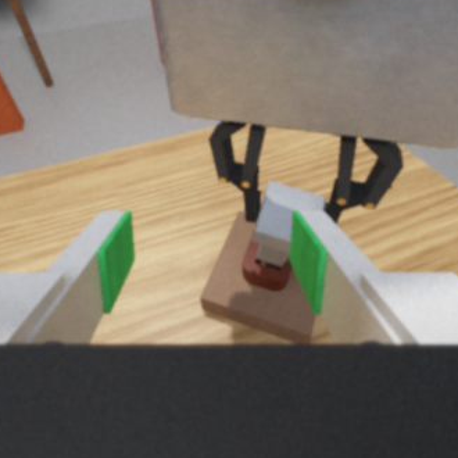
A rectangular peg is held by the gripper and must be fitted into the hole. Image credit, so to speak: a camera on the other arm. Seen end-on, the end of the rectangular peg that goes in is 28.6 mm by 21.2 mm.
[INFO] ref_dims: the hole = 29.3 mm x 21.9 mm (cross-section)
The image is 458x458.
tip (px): x=272, y=246
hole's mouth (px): x=271, y=253
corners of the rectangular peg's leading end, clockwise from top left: x=264, y=227, x=288, y=235, x=281, y=266, x=256, y=258
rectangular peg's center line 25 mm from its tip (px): x=279, y=235
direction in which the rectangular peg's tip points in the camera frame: [-0.04, 0.51, 0.86]
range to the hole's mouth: 28.4 cm
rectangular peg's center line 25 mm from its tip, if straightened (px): x=274, y=227
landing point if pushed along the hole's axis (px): x=272, y=252
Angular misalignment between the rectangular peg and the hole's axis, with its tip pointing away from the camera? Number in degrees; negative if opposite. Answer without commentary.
15
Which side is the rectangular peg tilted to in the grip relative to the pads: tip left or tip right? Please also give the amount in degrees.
10 deg left
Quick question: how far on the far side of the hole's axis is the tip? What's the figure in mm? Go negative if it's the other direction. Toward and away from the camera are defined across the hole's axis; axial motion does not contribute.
1.0
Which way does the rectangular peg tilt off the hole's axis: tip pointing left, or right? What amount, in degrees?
9 deg left
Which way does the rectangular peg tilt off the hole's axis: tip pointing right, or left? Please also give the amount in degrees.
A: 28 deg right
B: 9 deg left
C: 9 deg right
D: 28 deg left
B
